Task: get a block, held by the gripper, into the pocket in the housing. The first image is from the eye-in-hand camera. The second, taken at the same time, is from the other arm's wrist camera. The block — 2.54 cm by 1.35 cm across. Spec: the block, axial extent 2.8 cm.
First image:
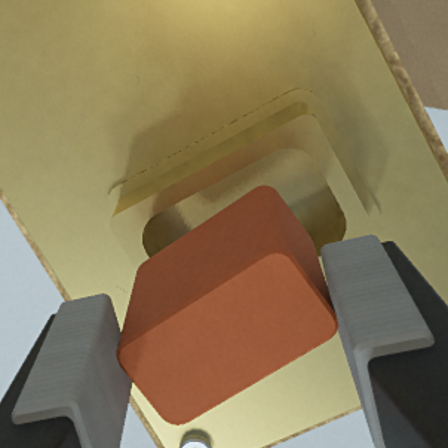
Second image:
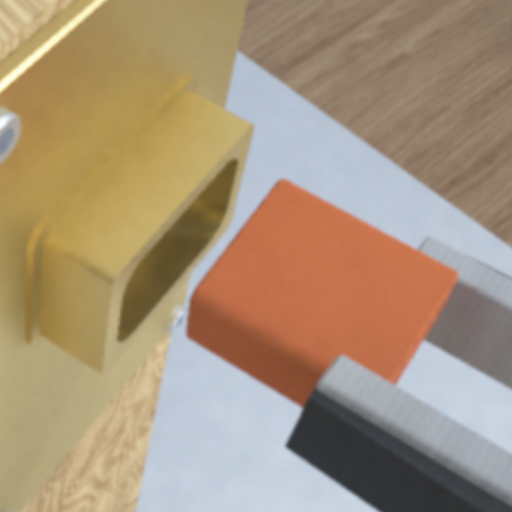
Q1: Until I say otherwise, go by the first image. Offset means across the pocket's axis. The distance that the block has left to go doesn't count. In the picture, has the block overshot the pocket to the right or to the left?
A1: It has overshot to the left.
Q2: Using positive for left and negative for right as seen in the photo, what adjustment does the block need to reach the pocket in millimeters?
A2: -3 mm
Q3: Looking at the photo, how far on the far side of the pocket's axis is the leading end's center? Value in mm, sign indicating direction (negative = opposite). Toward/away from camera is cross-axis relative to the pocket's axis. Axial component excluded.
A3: +2
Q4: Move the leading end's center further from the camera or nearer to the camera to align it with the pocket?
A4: nearer
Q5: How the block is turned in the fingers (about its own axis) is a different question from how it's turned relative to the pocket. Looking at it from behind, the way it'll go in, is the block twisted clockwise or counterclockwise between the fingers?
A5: counterclockwise
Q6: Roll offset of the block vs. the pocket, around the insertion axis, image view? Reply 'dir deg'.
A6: ccw 7
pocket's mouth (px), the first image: [242, 232]
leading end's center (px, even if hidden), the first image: [223, 259]
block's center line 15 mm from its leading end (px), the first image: [223, 298]
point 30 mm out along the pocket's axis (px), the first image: [248, 309]
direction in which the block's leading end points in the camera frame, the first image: [0.14, -0.30, 0.94]
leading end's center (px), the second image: [233, 256]
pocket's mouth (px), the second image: [179, 249]
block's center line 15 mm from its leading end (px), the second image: [324, 308]
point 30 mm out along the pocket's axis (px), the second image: [362, 356]
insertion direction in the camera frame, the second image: [-0.82, -0.48, 0.31]
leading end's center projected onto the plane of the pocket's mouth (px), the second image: [192, 232]
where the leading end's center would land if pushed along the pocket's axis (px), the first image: [222, 244]
